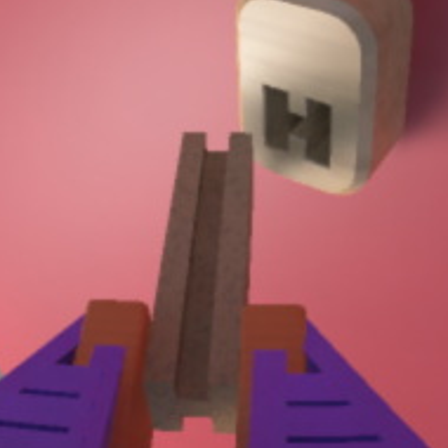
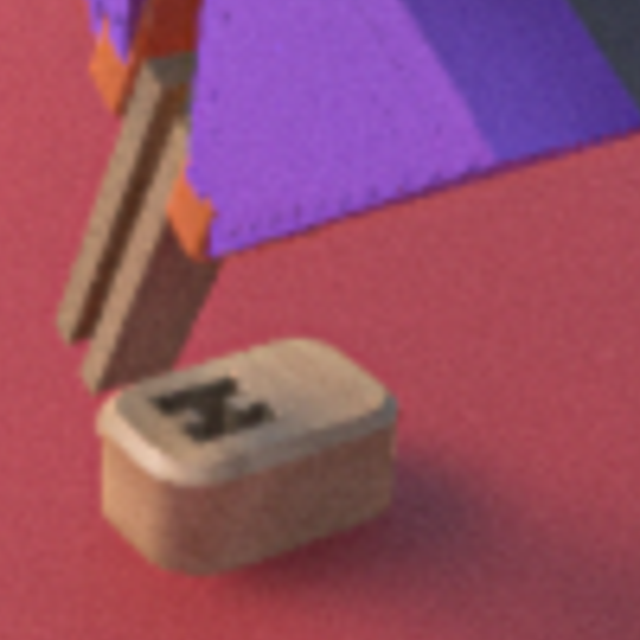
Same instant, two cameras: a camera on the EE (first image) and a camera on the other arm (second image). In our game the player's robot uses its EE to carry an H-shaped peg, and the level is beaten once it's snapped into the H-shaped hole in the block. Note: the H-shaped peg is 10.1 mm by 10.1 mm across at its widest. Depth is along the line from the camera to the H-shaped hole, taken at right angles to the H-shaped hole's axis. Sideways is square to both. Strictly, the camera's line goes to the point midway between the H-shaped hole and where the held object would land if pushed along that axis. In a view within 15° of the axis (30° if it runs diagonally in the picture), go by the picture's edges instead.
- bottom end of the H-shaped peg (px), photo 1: [219, 159]
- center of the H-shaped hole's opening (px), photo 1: [296, 126]
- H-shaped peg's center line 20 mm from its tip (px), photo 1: [209, 255]
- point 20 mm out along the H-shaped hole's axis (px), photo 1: [216, 207]
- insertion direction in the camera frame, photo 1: [0.51, -0.43, 0.74]
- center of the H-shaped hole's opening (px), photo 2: [214, 408]
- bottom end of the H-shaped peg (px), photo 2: [114, 347]
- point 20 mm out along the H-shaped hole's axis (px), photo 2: [216, 246]
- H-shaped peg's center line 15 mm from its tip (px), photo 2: [144, 271]
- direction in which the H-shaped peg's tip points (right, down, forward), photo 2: [-0.28, 0.45, 0.85]
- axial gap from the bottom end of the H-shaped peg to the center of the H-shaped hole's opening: 5 mm
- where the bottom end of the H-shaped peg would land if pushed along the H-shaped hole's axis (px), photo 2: [115, 383]
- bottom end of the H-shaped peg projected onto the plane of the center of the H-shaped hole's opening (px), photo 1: [236, 143]
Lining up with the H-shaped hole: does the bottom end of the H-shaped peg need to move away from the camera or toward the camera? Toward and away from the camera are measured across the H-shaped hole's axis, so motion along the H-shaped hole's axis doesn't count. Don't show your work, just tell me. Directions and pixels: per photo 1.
toward
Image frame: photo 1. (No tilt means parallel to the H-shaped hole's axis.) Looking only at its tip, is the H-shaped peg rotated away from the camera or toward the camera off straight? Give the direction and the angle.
Away from the camera, 19°
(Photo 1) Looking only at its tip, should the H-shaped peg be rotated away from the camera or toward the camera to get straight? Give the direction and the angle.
Toward the camera, 19°
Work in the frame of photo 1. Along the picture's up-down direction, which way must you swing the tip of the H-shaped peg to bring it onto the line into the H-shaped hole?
Downward
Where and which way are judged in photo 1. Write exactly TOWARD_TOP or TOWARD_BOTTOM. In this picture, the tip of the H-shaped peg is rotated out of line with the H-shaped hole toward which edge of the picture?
TOWARD_TOP
